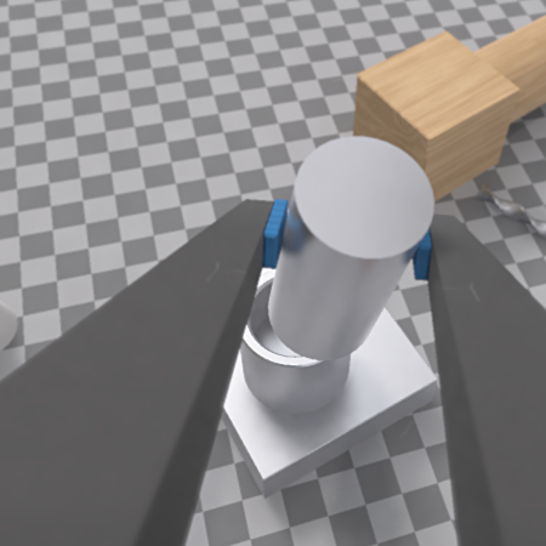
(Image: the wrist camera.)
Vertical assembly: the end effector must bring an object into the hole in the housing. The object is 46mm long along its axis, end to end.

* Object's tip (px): [322, 309]
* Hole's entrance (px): [295, 313]
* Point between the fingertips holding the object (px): [349, 220]
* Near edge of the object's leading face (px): [320, 360]
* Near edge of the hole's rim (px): [295, 354]
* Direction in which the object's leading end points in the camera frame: [-0.21, 0.49, 0.85]
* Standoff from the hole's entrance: 26.6 mm
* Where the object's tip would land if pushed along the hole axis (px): [319, 369]
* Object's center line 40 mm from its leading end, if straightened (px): [327, 180]

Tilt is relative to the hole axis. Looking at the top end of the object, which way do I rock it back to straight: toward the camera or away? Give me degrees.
Away from the camera, 8.7°

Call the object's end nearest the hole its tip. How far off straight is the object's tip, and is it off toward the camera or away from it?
8.7°, away from the camera

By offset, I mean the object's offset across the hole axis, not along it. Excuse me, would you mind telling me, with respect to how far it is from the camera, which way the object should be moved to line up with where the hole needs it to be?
Farther from the camera

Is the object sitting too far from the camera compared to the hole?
No

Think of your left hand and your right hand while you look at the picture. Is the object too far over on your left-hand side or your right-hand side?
It's too far over on the right-hand side.
